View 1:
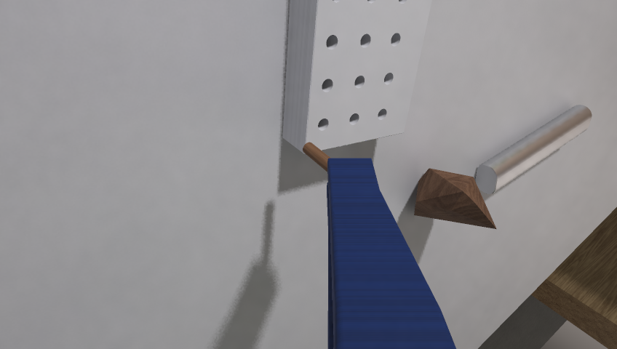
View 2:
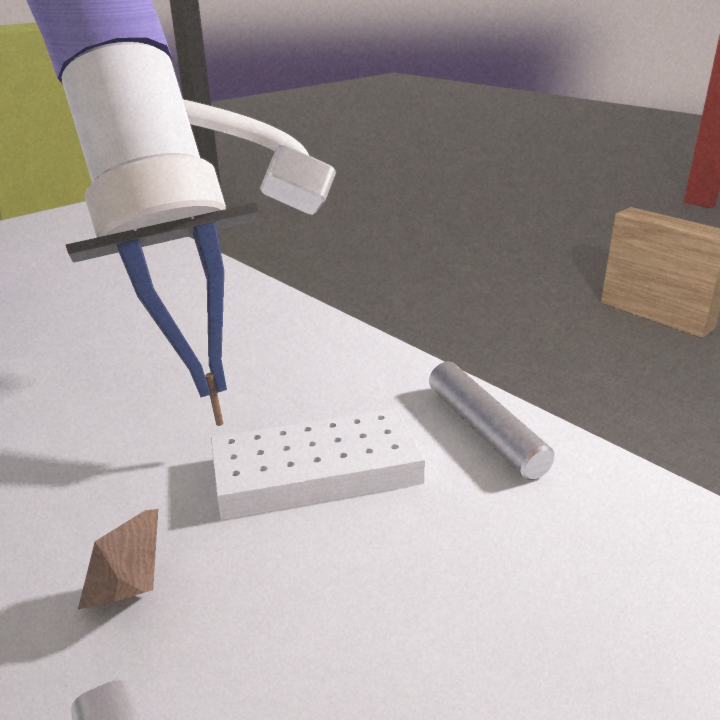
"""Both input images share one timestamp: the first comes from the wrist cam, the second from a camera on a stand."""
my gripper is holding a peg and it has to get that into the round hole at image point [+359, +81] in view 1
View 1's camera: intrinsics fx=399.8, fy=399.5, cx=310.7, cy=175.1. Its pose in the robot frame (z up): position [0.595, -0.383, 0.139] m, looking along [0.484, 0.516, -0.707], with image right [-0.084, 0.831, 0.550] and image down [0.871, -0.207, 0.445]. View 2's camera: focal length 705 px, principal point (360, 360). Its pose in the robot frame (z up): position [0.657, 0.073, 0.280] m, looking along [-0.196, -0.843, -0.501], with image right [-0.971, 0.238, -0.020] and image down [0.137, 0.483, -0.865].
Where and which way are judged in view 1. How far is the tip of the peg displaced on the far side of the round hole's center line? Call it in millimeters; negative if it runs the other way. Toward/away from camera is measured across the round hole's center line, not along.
-13.1

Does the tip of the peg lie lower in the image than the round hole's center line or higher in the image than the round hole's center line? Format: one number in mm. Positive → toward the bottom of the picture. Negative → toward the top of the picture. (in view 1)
32.2
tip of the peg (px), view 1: (307, 147)
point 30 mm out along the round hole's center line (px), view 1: (413, 105)
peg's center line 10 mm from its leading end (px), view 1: (322, 159)
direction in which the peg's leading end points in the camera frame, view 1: [-0.55, -0.49, 0.67]
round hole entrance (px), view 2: (259, 452)
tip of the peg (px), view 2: (219, 423)
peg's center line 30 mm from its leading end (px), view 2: (211, 383)
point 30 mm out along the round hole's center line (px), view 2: (255, 411)
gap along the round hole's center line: 6.7 mm
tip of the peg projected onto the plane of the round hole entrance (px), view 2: (221, 432)
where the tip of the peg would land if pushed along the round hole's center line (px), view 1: (298, 141)
